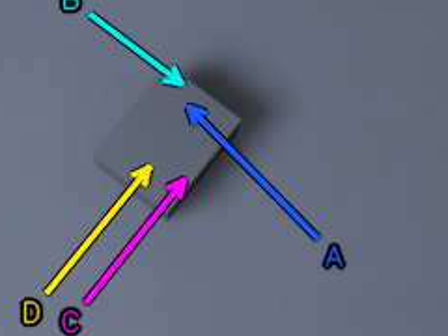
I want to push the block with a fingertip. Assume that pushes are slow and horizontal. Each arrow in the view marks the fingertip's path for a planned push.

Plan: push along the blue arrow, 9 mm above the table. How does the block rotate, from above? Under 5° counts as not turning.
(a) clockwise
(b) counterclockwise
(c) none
b
